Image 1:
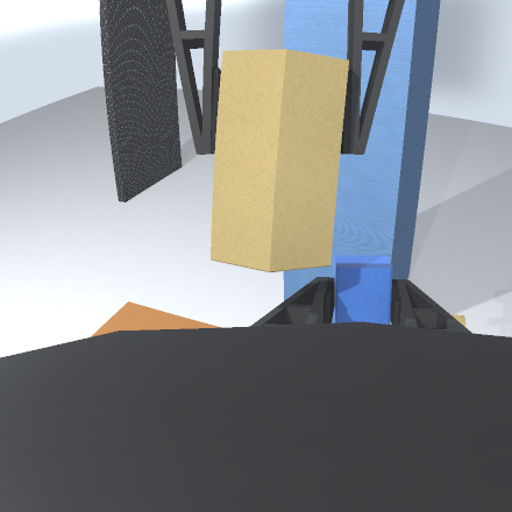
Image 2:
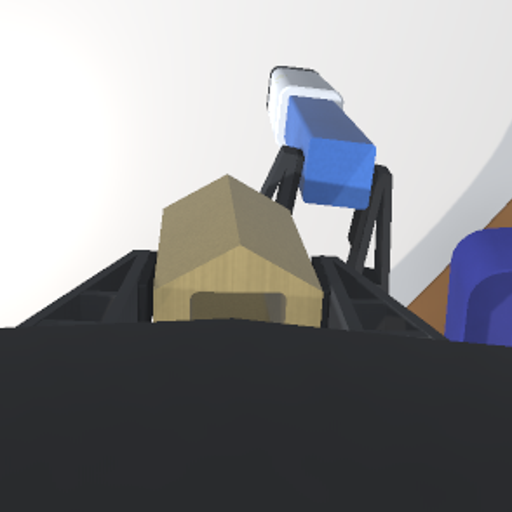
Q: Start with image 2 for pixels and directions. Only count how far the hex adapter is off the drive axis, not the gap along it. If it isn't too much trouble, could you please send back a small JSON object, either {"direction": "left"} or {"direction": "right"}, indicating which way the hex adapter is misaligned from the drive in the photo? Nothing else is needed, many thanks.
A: {"direction": "left"}

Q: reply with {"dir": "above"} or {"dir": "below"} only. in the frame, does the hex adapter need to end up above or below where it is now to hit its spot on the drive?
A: {"dir": "above"}

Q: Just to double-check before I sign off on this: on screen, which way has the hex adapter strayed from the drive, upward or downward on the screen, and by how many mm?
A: Downward, 12.4 mm

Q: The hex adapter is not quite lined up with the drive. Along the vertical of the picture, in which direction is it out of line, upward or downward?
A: Downward

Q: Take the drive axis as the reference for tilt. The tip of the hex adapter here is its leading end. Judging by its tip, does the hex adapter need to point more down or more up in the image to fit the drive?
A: down

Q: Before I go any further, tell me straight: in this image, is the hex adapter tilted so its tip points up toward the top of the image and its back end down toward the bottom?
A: Yes

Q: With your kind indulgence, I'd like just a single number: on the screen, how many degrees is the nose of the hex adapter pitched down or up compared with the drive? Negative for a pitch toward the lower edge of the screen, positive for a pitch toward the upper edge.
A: +1.6°

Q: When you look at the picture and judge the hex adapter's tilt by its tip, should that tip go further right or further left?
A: The tip should go further right.

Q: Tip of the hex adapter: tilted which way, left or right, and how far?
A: 3.7° to the left

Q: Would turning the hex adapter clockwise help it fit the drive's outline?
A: Yes.
